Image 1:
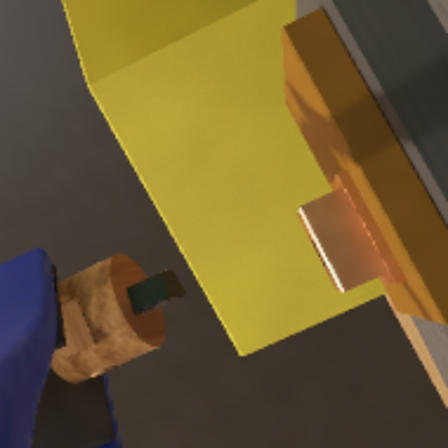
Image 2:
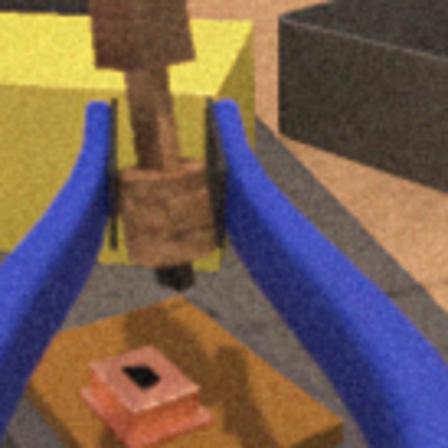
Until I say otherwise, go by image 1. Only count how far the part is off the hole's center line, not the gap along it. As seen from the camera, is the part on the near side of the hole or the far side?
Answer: near

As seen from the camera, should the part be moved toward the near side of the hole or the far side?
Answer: far

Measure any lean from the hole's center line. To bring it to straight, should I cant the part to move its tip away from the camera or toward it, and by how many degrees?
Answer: Tip away from the camera, 13.6°

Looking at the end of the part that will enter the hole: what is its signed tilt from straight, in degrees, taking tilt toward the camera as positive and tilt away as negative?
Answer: 13.6°

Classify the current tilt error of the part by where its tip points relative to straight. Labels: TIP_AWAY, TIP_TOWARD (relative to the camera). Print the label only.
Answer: TIP_TOWARD

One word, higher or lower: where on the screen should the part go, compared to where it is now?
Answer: lower

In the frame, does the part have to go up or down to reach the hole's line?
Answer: It has to go down in the frame.
